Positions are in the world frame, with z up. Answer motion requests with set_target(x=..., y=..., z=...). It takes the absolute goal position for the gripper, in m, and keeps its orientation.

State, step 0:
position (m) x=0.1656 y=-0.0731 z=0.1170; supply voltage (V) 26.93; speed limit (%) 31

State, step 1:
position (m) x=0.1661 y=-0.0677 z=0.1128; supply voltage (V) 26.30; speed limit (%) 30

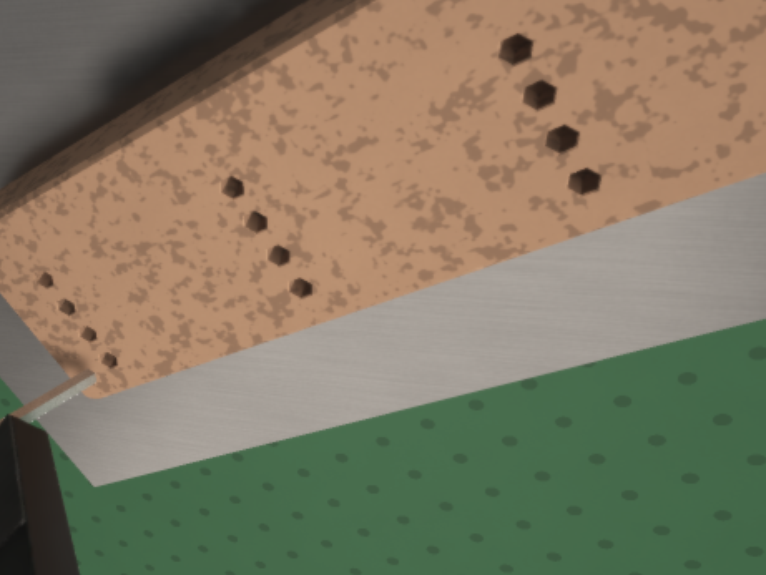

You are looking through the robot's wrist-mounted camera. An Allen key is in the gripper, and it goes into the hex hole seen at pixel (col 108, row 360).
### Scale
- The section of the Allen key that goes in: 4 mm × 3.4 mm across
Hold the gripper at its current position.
set_target(x=0.1661, y=-0.0677, z=0.1128)
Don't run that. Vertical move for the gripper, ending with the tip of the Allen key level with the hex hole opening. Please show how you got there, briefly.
Now at x=0.1661 y=-0.0677 z=0.1128
Move by x=0.0000 y=0.0000 z=-0.0035
x: 0.1661 + 0.0000 = 0.1661
y: -0.0677 + 0.0000 = -0.0677
z: 0.1128 - 0.0035 = 0.1093
Answer: set_target(x=0.1661, y=-0.0677, z=0.1093)
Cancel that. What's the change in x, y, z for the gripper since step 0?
x=0.0005 y=0.0054 z=-0.0042
